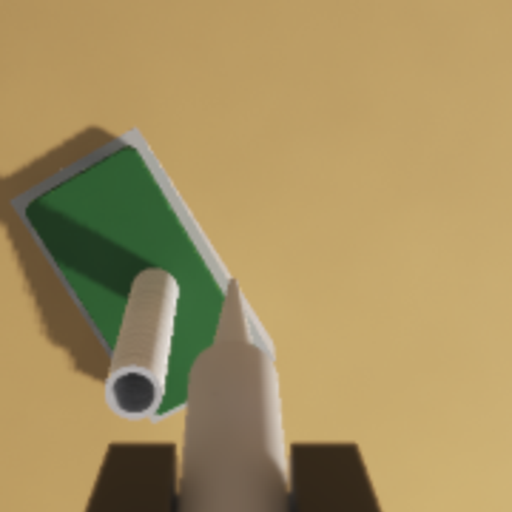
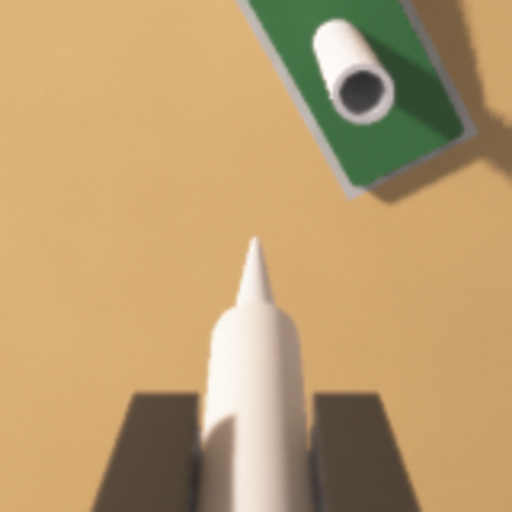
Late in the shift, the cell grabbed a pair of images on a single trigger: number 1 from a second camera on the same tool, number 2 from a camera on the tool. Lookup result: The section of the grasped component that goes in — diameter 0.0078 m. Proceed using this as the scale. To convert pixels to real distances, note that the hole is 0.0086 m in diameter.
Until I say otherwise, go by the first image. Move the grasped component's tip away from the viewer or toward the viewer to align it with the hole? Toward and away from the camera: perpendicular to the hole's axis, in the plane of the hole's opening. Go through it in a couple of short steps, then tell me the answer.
Leading end at x=233, y=281, hole at x=133, y=393
Gap along the axis ≈ 9.4 mm
Pushed straight in, it lands at x=233, y=266
Its miss has a component of 137.6 px toward the viewer
Scale that way ≈ 4.91 px/mm
Offset = 137.6 / 4.91 = 28.0 mm
Answer: Away

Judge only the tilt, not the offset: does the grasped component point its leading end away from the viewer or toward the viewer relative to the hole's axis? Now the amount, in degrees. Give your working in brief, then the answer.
If it were straight, the grasped component would be seen about 17° from end-on
It's seen about 17° from end-on
Its rear end leans 17 - 17 = 0°
Answer: 0°
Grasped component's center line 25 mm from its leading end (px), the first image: x=233, y=328
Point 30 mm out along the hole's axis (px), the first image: x=119, y=461
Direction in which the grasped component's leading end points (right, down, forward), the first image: [0.00, -0.45, 0.89]
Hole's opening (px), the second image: x=363, y=93
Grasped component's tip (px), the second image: x=255, y=241
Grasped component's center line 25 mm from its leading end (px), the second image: x=255, y=288
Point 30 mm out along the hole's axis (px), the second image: x=380, y=127
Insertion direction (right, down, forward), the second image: [0.00, -0.45, 0.89]
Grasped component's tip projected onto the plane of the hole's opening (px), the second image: x=255, y=225

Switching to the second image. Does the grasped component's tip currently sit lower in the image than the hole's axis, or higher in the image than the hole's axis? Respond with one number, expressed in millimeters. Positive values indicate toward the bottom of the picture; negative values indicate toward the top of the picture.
25.7

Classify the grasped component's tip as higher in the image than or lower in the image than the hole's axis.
Lower
